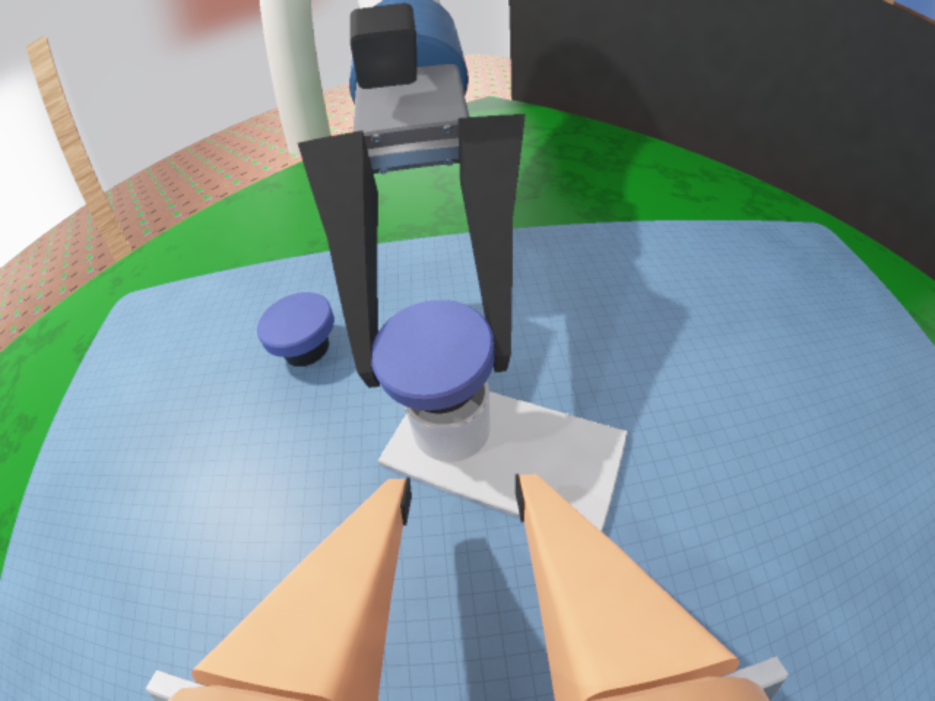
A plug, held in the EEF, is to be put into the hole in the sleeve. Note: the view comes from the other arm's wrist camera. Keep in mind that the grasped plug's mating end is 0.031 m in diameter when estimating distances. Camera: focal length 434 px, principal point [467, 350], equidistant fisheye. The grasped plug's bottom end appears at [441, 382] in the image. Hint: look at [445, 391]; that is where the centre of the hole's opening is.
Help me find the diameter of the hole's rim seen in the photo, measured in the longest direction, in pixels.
79
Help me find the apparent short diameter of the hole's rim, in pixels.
62
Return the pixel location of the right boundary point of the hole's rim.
[484, 385]
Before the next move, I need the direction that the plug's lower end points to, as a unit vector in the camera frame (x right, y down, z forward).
[0.11, 0.60, 0.79]
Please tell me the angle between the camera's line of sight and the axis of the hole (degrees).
38.0
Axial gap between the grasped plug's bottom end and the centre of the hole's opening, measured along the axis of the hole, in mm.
4 mm
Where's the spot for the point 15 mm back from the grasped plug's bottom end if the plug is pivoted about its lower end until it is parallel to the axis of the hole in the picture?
[437, 356]
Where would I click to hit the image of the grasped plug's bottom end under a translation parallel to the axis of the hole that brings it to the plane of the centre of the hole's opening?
[442, 389]
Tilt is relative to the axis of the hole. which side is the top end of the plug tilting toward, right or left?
left
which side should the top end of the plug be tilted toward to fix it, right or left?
right
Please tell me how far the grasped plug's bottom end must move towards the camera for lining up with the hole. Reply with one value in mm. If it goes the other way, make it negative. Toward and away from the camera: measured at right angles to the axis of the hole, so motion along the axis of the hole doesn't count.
1
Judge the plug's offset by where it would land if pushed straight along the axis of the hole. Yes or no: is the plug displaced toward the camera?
No
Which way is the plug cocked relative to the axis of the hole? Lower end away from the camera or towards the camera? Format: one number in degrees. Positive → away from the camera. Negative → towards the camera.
5.0
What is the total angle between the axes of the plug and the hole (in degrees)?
6.5
